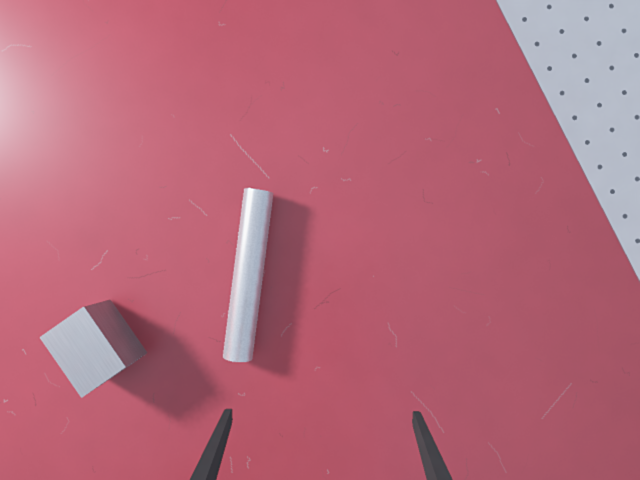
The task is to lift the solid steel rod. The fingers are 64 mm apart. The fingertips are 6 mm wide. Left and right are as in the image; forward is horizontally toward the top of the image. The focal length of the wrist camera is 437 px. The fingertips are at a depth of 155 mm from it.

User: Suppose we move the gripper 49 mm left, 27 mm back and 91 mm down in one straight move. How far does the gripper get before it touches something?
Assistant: All the way

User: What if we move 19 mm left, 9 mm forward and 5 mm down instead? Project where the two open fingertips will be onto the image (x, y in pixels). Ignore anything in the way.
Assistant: (184, 383) and (358, 385)

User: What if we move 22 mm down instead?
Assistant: (243, 392) and (401, 394)

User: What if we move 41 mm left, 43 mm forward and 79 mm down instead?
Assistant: (188, 275) and (306, 276)
